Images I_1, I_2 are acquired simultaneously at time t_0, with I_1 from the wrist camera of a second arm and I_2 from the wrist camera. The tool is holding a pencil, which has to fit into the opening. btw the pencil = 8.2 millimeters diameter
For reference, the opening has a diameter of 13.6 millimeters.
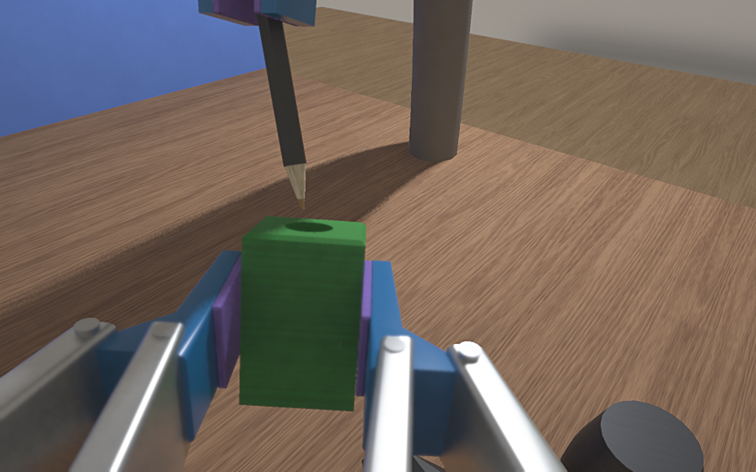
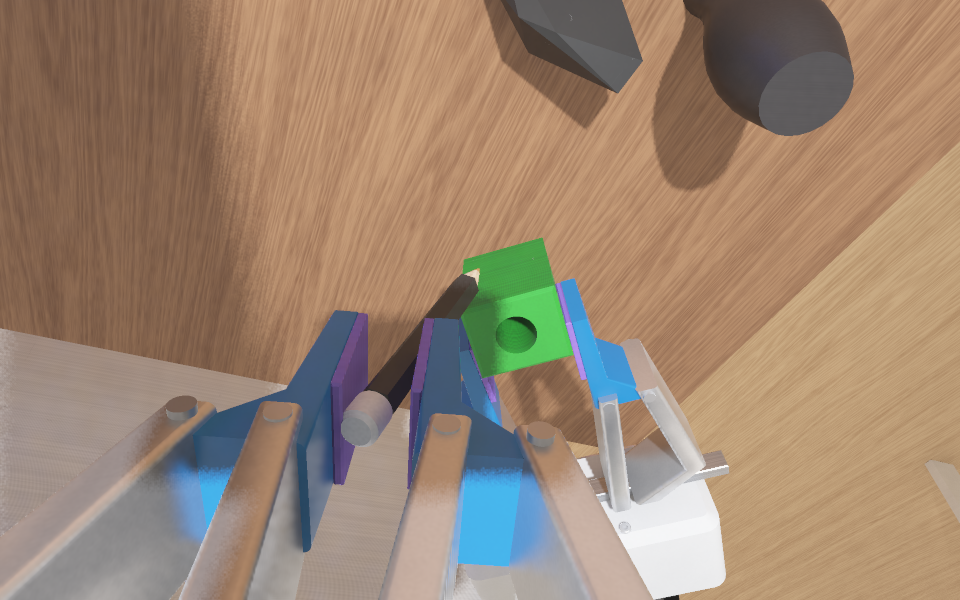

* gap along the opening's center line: 0 mm
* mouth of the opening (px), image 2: (516, 335)
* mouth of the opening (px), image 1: (309, 226)

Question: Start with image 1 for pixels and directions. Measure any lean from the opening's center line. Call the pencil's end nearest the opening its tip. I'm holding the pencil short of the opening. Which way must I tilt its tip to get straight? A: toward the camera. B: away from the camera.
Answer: B

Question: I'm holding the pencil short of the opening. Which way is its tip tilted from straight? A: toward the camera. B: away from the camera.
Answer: A

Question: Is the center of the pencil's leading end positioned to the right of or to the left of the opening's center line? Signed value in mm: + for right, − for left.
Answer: -2

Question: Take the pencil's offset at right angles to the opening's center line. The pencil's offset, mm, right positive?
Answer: -2 mm
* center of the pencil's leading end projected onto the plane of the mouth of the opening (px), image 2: (478, 269)

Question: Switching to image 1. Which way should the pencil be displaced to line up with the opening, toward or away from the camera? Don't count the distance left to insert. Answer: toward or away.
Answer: toward

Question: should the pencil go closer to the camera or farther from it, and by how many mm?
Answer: closer to the camera, 26 mm
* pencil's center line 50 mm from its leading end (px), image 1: (276, 54)
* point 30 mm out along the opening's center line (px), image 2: (520, 384)
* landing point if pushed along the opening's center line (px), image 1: (302, 210)
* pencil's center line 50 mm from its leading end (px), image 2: (425, 339)
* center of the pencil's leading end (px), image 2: (478, 269)
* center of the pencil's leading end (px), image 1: (302, 209)

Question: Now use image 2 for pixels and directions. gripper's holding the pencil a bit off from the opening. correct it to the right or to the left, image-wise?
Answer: to the right

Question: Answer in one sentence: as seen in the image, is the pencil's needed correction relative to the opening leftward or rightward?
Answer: Its needed correction is rightward.
